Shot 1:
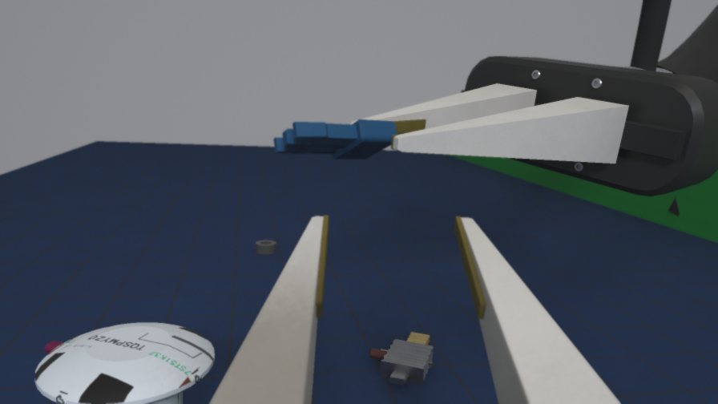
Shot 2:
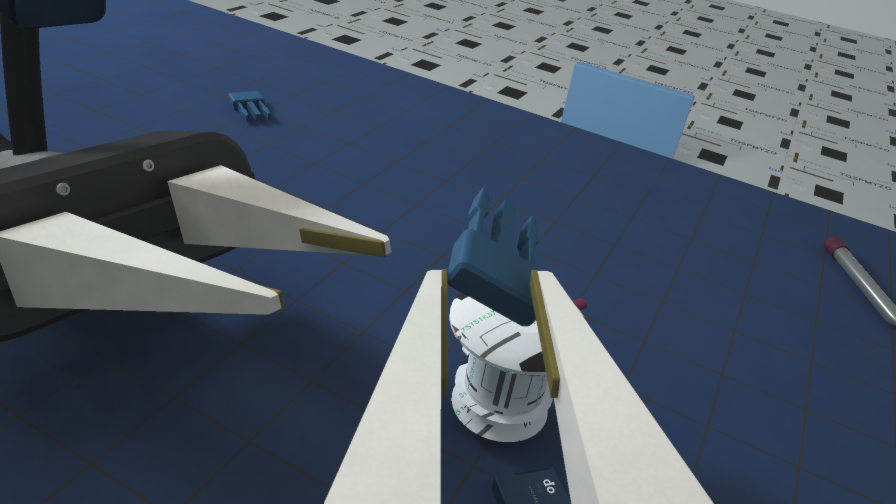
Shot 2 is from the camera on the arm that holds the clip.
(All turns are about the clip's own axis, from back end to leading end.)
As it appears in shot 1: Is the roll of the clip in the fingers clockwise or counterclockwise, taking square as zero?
counterclockwise

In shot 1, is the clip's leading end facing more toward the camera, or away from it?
toward

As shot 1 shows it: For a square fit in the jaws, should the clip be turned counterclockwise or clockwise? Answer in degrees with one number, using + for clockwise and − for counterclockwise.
+30

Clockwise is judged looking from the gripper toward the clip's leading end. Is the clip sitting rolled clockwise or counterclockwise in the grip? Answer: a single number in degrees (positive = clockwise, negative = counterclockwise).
+30
